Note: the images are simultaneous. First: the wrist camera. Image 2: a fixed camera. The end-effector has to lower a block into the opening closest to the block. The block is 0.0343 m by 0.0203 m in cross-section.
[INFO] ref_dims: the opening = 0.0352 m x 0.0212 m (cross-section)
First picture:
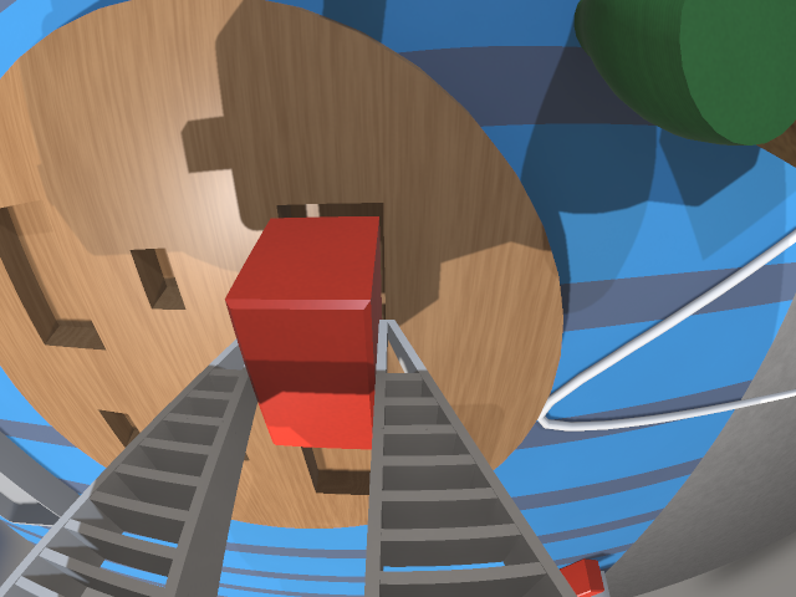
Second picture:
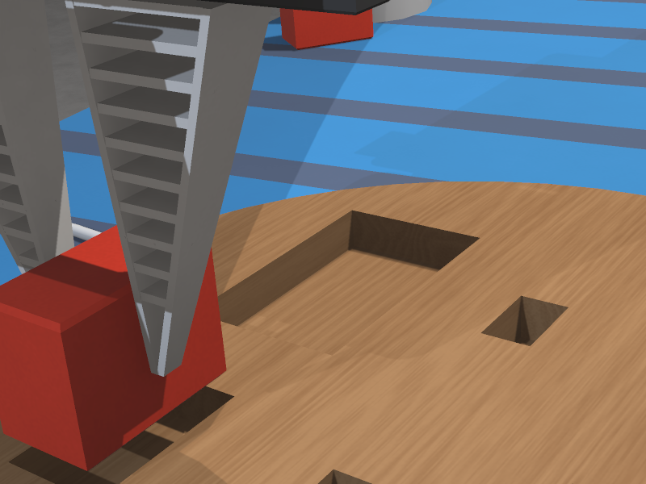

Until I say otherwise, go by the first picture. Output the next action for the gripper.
It's lined up and straight, so push it straight in.
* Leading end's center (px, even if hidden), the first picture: [332, 290]
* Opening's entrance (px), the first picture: [335, 278]
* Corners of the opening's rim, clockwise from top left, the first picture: [276, 205], [383, 202], [386, 340], [299, 339]
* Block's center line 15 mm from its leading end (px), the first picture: [321, 339]
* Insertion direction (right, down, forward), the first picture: [0.00, -0.59, 0.80]
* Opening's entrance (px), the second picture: [125, 428]
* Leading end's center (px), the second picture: [119, 405]
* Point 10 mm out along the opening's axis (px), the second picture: [117, 380]
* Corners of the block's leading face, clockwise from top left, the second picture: [12, 436], [146, 350], [219, 375], [88, 471]
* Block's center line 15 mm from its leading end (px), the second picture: [106, 331]
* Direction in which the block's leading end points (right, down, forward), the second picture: [0.07, 0.90, 0.43]
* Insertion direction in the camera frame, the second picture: [0.07, 0.90, 0.42]
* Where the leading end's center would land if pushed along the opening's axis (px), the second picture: [124, 429]
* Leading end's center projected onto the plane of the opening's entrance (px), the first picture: [335, 277]
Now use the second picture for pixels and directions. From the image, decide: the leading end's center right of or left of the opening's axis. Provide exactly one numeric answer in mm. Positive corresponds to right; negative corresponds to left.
-0.3
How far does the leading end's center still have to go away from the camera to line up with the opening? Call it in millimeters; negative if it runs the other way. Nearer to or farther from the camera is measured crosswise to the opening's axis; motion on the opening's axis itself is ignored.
0.3
